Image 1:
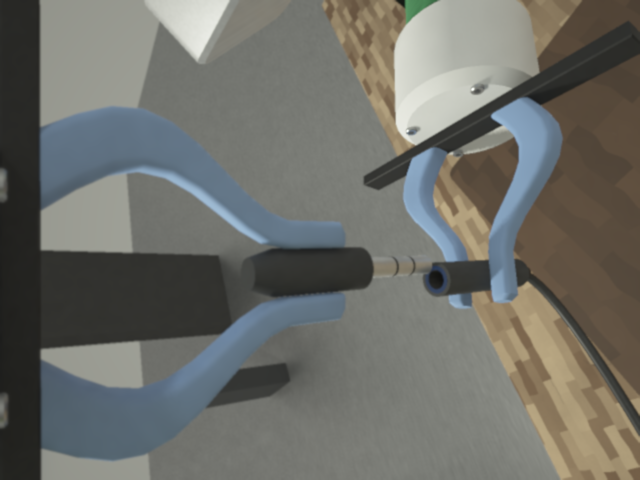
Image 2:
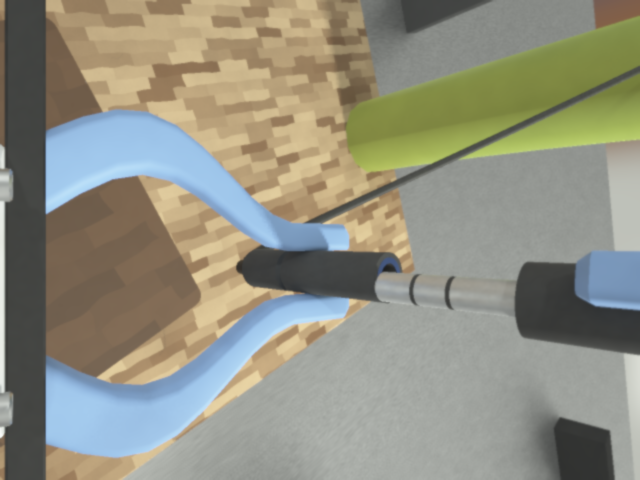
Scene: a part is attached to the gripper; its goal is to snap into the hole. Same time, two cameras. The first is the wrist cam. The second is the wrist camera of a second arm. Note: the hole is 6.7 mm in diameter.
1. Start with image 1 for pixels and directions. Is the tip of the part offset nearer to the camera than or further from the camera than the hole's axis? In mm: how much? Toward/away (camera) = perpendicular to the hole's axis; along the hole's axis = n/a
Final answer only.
further, 2.2 mm
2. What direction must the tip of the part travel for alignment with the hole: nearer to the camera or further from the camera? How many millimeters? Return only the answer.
nearer, 2.2 mm
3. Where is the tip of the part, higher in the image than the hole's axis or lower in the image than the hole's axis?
higher
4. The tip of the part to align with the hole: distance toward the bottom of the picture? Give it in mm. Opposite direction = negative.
5.2
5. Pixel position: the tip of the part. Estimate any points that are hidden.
x=426, y=264
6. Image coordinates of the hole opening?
x=436, y=279
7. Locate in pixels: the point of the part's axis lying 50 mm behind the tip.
x=303, y=271
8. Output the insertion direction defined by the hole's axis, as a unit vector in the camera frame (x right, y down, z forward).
[0.82, 0.00, 0.57]
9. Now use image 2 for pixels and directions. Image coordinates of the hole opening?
x=389, y=277
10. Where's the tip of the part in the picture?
x=380, y=286
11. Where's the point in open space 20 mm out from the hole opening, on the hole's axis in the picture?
x=474, y=283
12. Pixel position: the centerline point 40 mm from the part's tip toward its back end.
x=597, y=306
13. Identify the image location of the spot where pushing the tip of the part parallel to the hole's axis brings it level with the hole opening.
x=375, y=285
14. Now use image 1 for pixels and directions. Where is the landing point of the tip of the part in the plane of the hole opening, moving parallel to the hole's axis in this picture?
x=429, y=264
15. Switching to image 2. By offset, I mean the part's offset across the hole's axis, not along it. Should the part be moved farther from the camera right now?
Yes
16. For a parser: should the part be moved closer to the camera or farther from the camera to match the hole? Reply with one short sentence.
It should be moved farther from the camera.
